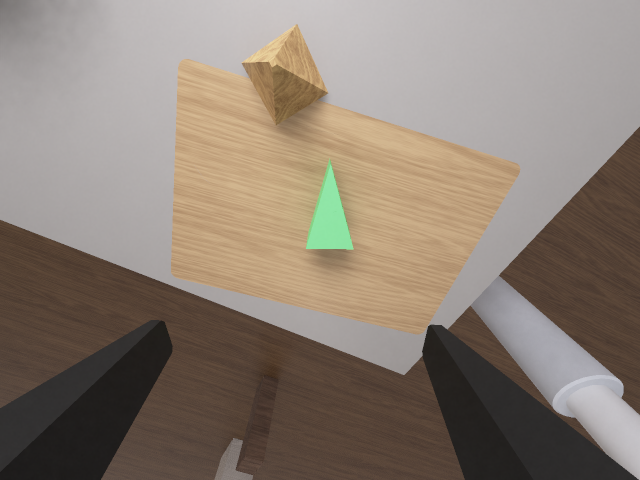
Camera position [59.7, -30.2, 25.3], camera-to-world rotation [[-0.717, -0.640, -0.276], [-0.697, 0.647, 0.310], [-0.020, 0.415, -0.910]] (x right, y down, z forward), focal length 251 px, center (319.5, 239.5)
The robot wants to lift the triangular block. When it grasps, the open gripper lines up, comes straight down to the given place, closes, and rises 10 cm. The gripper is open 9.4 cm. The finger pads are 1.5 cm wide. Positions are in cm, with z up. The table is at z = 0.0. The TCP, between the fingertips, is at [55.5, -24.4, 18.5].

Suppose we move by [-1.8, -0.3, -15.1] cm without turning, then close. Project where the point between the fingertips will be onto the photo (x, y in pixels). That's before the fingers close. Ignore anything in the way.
[329, 220]

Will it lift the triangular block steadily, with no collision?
Yes.
